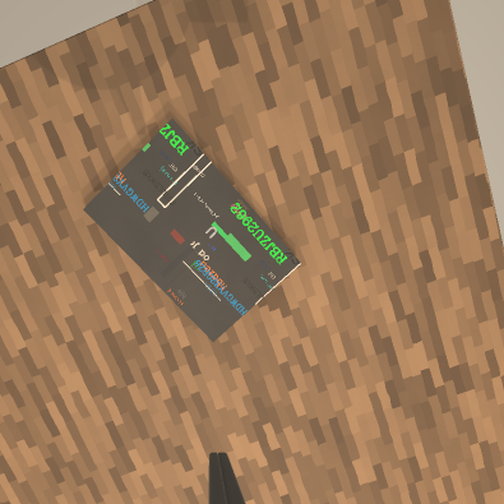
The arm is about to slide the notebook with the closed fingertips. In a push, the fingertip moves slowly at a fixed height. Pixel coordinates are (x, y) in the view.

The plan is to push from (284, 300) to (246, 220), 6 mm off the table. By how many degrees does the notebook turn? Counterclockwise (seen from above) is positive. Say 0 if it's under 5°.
23
